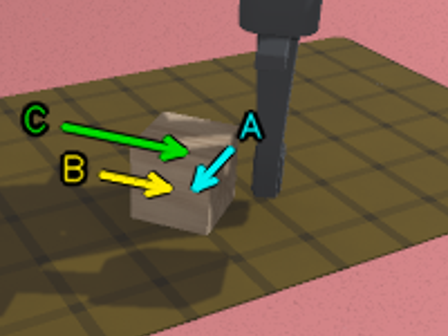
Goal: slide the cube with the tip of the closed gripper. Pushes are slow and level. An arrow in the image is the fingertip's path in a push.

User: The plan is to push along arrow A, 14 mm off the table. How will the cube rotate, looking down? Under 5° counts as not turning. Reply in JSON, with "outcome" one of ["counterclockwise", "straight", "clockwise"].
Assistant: {"outcome": "clockwise"}
